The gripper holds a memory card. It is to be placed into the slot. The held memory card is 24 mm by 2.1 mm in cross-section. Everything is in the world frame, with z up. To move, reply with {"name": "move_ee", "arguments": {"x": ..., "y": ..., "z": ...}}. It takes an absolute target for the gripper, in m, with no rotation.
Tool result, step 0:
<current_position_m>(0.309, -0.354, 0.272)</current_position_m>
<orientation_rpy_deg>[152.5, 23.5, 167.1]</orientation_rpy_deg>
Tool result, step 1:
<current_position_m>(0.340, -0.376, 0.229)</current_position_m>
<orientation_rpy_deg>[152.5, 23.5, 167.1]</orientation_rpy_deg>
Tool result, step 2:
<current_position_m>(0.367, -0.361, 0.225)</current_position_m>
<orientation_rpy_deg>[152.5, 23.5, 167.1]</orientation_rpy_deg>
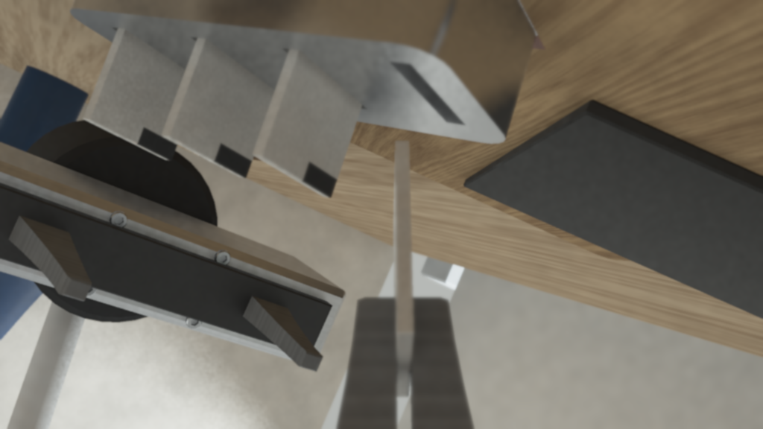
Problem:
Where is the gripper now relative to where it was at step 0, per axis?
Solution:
(0.058, -0.007, -0.047)
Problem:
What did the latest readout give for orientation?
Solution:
[152.5, 23.5, 167.1]
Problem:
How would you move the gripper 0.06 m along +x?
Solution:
{"name": "move_ee", "arguments": {"x": 0.427, "y": -0.361, "z": 0.225}}
